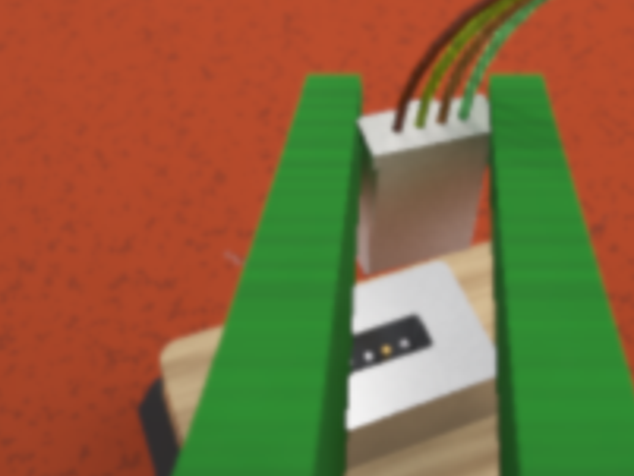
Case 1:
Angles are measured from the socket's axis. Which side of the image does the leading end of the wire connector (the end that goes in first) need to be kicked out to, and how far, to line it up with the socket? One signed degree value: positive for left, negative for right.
-3.7°
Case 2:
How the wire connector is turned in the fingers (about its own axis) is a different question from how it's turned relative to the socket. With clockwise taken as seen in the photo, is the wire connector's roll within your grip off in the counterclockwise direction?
Yes
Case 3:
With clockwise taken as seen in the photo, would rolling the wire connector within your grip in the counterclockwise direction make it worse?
Yes
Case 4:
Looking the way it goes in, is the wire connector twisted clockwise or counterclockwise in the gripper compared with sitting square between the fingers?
It's twisted counterclockwise in the gripper.
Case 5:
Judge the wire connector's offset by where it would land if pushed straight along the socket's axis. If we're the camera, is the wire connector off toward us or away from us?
toward us
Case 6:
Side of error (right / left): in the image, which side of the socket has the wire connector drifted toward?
Right
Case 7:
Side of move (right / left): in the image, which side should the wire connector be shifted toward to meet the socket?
Left
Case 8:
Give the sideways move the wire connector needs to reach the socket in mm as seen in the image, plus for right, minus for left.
-3.4 mm
